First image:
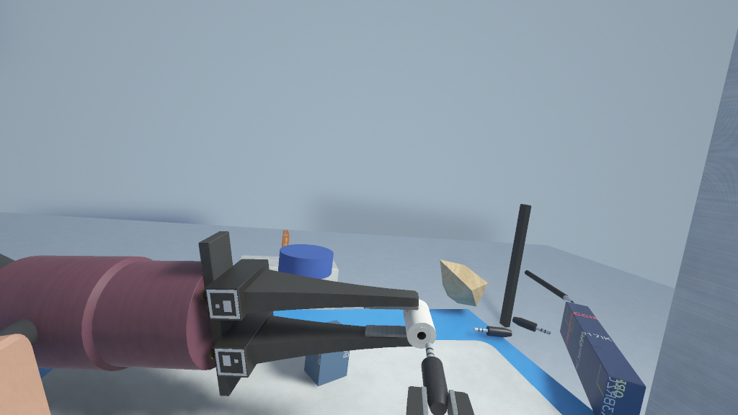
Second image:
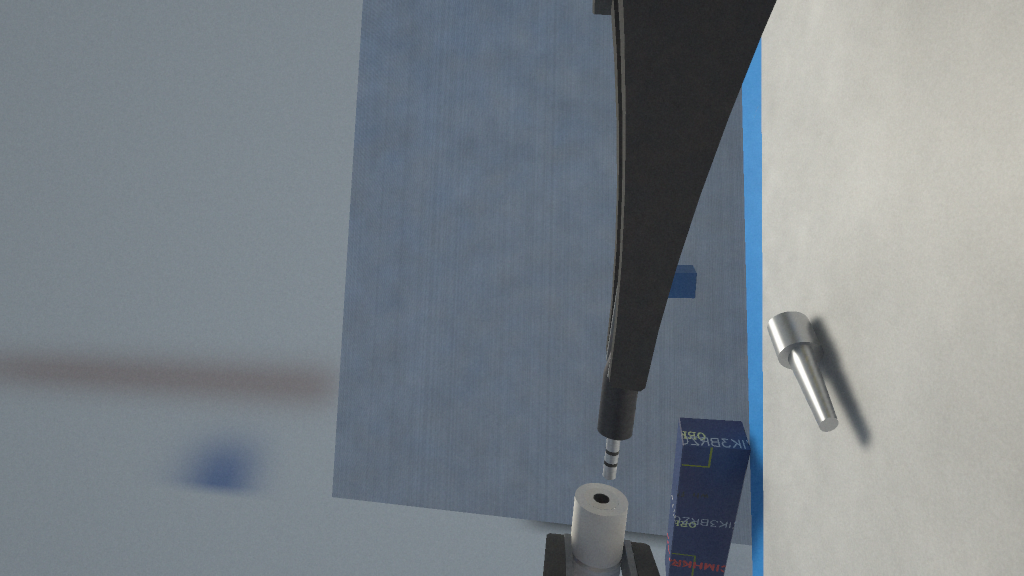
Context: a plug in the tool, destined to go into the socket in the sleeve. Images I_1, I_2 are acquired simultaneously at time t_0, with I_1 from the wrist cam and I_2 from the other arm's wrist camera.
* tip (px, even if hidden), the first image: (428, 345)
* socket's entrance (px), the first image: (421, 335)
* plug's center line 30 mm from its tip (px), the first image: (436, 394)
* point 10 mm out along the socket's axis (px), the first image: (424, 349)
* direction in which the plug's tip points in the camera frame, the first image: [0.08, -0.22, 0.97]
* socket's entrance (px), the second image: (601, 498)
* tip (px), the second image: (608, 477)
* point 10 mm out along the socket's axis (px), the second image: (605, 464)
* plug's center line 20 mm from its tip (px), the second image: (617, 409)
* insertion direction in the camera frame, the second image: [-0.07, 0.98, 0.18]
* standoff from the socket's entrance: 5 mm
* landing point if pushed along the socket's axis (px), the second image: (607, 493)
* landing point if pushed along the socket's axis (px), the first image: (427, 339)

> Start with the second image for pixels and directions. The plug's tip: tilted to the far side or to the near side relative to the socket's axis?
far side

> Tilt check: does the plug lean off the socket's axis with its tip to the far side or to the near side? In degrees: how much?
far side, 4°

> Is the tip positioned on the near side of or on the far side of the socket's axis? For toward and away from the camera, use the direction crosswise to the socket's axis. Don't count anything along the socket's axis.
far side

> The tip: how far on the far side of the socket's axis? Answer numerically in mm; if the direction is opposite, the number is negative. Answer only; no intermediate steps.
+3

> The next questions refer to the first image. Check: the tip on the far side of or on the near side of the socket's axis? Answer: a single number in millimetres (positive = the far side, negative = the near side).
+2

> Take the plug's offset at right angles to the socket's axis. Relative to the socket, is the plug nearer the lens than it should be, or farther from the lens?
Farther

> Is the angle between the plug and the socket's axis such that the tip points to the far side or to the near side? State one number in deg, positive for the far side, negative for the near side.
+1

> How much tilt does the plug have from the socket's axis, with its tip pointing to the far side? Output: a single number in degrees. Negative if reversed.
+1
